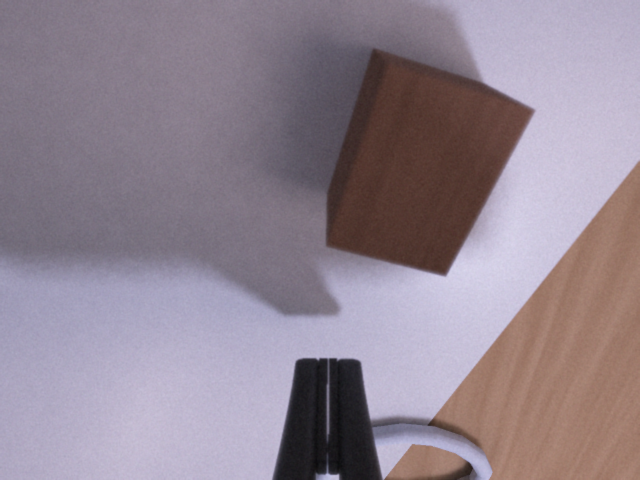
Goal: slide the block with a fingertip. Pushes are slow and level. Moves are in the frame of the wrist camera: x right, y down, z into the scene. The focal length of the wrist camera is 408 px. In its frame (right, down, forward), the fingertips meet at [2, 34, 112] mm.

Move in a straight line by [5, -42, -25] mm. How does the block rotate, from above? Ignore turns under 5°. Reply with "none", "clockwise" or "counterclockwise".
clockwise
